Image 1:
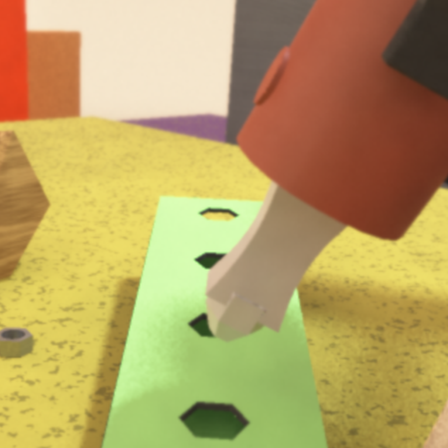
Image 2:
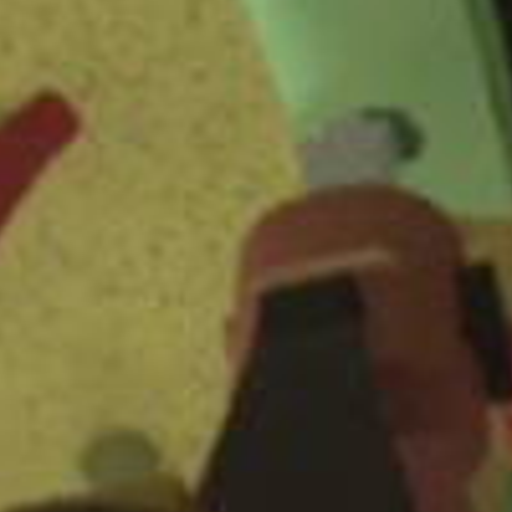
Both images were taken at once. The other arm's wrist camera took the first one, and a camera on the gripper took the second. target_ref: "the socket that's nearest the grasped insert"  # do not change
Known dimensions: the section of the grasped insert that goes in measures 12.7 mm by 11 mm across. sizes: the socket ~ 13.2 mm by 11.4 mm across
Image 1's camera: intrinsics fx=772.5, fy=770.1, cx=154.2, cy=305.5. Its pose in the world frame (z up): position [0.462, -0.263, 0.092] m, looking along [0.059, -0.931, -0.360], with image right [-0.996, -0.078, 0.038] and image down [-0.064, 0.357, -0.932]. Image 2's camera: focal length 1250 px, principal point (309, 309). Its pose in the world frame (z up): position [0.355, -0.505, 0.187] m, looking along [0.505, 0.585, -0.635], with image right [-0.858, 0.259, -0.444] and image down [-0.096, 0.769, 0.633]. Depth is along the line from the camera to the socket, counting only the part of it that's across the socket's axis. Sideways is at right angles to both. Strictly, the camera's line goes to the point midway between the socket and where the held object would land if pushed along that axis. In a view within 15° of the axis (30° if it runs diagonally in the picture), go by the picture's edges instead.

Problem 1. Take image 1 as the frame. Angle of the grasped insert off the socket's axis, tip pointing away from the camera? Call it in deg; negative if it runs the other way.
+1

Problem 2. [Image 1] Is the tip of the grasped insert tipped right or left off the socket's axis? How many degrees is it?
Left, 25°

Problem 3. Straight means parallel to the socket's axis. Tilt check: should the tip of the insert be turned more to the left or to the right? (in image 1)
right

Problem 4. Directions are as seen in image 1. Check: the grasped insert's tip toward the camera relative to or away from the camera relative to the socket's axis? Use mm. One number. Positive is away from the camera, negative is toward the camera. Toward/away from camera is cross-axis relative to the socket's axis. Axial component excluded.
+12.0

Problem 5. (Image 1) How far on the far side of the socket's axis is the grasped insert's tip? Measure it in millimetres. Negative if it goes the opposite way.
+12.0
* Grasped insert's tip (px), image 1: (221, 333)
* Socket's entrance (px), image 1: (214, 420)
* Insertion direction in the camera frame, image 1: [-0.03, 0.89, 0.45]
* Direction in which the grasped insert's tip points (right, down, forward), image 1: [-0.45, 0.76, 0.46]
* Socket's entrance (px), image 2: (390, 134)
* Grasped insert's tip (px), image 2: (346, 124)
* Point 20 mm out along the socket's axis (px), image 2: (346, 207)
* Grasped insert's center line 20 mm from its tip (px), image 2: (349, 200)
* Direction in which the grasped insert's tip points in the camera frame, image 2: [0.00, -0.70, 0.71]
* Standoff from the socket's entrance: 12.6 mm
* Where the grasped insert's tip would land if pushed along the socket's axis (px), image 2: (374, 79)
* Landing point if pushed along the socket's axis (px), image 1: (217, 386)
